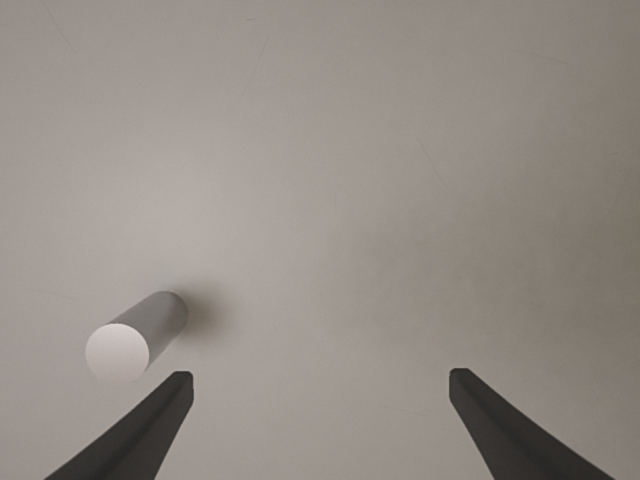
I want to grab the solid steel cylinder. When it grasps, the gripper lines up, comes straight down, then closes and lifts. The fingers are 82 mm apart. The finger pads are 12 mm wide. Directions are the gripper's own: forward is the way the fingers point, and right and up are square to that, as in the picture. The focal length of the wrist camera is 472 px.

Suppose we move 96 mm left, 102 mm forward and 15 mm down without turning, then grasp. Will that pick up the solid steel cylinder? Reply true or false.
true

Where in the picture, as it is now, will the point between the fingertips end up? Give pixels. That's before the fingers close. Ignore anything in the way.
(140, 334)

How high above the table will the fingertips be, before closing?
43 mm

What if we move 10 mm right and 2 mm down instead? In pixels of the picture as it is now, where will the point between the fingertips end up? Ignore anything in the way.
(352, 390)

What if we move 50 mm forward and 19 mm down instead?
(320, 379)

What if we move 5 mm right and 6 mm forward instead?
(337, 376)

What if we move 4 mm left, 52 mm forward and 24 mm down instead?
(312, 387)

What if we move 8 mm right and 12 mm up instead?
(345, 350)

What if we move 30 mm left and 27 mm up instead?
(225, 304)

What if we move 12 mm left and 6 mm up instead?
(285, 367)

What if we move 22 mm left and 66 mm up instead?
(246, 179)
